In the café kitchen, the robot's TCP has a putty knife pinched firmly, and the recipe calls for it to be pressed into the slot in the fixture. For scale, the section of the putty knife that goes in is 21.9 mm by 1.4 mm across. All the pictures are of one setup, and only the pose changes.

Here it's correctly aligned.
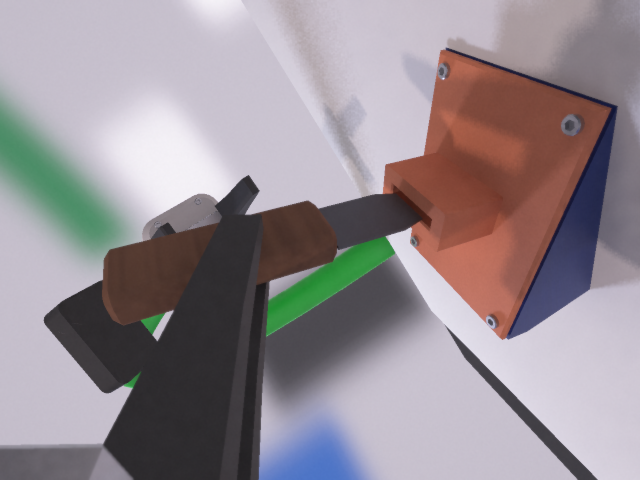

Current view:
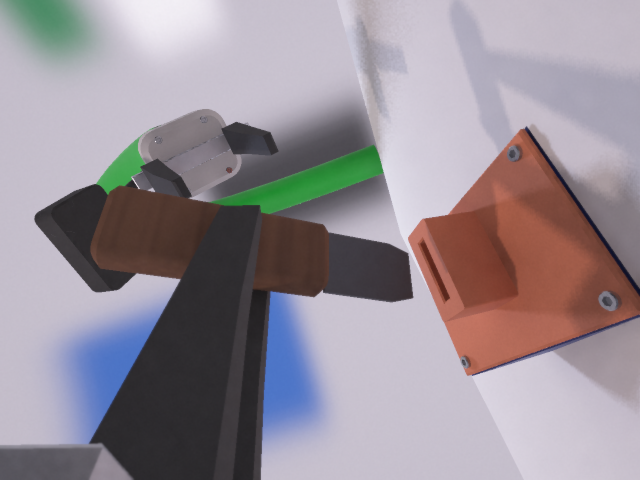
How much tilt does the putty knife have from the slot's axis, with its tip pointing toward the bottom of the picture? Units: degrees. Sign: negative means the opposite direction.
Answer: +18.2
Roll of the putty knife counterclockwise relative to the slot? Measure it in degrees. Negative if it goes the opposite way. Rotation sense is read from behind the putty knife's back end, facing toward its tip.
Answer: -1.8
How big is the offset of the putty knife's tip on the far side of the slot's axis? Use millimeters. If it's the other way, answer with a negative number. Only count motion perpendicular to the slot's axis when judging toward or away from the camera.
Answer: -4.4
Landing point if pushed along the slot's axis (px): x=439, y=269
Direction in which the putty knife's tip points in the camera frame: [0.95, 0.17, 0.28]
